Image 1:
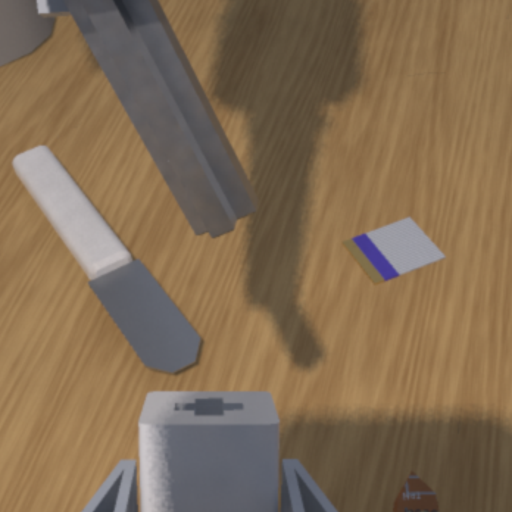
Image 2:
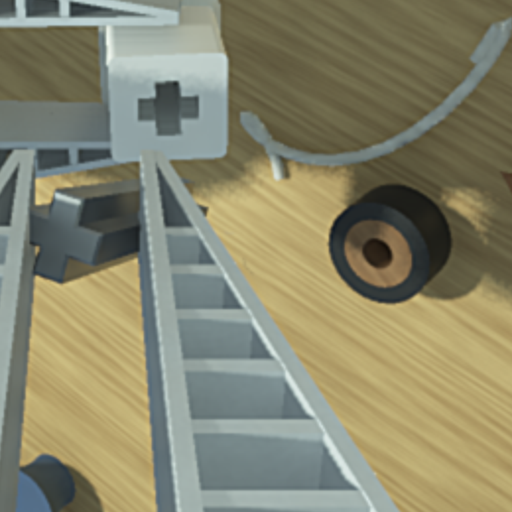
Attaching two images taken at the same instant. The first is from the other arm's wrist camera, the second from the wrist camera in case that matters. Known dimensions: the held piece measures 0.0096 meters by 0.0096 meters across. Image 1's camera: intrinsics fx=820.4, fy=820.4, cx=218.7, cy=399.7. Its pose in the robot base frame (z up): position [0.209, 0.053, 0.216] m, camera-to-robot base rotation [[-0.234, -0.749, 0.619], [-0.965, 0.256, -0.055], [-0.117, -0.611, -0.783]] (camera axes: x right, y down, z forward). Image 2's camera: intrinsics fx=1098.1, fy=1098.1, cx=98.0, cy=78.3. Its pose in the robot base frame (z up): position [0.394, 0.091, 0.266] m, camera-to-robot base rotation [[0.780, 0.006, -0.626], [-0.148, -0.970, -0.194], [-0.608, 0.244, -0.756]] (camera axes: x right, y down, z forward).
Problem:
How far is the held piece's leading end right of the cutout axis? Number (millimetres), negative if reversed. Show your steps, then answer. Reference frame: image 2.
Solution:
Tip at [175, 209], cutout at [168, 108]
Gap along the axis ≈ 27.8 mm
Pushed straight in, it lands at [163, 123]
Its miss has a component of 6.9 px left
Scale that way ≈ 5.85 px/mm
Offset = 6.9 / 5.85 = 1.2 mm
So: -1.2
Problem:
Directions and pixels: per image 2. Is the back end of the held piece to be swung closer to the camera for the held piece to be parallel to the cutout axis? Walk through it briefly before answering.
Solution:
Tip at [175, 209]
30 mm back along its center line: [111, 224]
If it were straight, that would be at [193, 337]
The difference has a component of 98.9 px closer to the camera
At about 6.71 px/mm, that's 98.9 / 6.71 = 14.7 mm
Its back end leans asin(14.7 / 30) = 29° that way, so its tip points farther from the camera
So: no
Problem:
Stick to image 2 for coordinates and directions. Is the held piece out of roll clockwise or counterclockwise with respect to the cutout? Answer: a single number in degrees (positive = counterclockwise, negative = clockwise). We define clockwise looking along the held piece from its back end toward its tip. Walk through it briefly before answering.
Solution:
Across its tip, its midline runs from [167, 240] to [184, 178]
Matched to the cutout, that would run from [174, 241] to [176, 176]
So it's rolled about 14° clockwise
So: -14
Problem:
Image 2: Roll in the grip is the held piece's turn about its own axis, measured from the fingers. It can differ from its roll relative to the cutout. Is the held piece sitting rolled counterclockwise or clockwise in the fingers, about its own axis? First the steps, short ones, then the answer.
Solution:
Across its tip, its midline runs from [167, 240] to [184, 178]
Square in the fingers, that would run from [175, 241] to [175, 176]
So it's rolled about 16° clockwise
So: clockwise
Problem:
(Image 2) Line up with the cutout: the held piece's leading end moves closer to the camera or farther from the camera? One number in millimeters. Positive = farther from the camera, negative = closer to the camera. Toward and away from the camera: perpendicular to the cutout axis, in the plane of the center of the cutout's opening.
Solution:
-2.7
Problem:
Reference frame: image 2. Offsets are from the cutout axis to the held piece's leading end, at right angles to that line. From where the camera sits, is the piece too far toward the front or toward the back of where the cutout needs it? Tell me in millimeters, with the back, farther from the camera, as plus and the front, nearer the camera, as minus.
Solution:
+2.7 mm
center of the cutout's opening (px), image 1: [209, 406]
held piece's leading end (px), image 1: [228, 219]
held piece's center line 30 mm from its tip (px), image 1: [119, 16]
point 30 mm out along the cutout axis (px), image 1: [208, 203]
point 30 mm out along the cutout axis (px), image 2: [182, 200]
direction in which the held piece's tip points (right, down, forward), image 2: [0.33, 0.05, 0.94]
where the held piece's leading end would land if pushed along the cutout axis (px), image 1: [227, 407]
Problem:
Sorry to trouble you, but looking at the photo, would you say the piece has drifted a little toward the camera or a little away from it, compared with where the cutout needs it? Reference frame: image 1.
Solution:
toward
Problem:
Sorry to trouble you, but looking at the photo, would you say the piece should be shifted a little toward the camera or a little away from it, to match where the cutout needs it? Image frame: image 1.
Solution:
away
